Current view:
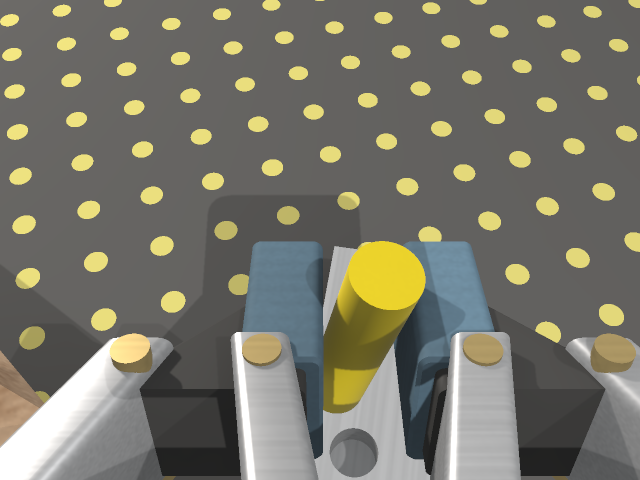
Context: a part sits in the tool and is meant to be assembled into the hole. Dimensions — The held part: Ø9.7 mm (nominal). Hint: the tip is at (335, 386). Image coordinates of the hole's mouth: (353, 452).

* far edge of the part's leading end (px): (338, 360)
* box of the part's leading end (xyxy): [307, 359, 363, 413]
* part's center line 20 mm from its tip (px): (357, 339)
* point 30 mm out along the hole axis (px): (361, 405)
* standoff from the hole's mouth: 34.7 mm
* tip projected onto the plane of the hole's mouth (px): (332, 443)
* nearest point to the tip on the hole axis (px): (362, 396)

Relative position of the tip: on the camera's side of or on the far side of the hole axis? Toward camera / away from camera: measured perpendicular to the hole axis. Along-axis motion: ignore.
far side

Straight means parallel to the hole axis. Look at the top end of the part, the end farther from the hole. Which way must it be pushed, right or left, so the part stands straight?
Left
